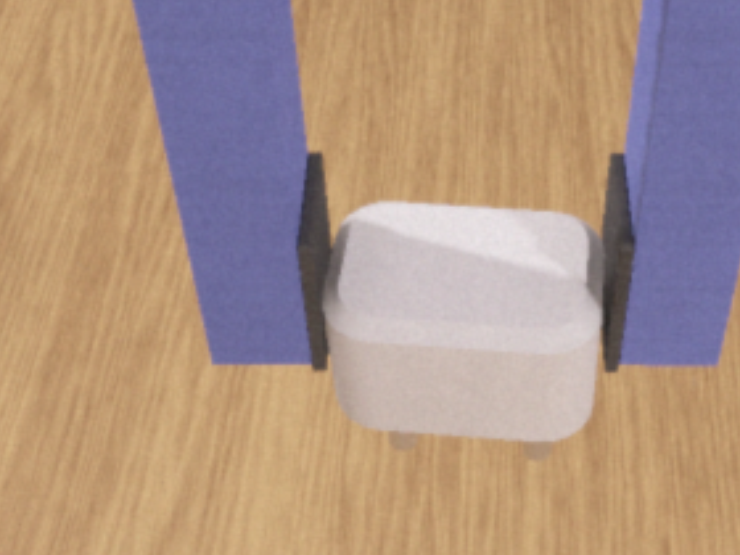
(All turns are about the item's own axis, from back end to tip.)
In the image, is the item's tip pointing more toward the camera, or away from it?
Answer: away
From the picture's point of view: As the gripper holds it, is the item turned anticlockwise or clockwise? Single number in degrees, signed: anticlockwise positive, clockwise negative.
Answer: -6
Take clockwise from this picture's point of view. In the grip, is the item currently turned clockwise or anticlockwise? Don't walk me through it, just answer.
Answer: clockwise
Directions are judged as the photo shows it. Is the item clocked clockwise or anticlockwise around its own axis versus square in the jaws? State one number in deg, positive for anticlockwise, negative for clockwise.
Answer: -6
